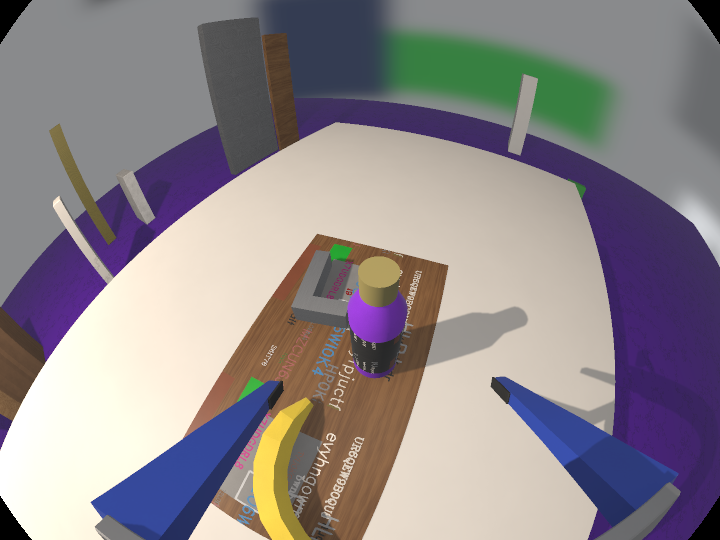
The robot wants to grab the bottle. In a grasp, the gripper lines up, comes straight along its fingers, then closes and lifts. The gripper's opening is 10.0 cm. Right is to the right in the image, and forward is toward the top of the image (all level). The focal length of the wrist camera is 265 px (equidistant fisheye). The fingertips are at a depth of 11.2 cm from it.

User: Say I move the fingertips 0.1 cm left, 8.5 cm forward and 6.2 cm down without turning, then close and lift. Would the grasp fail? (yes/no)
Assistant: no

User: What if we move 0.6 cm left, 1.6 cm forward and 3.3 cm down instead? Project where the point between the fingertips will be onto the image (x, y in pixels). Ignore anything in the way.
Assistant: (373, 380)

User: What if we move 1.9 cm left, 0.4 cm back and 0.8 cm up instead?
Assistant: (347, 393)

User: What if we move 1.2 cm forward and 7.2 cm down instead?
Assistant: (381, 401)
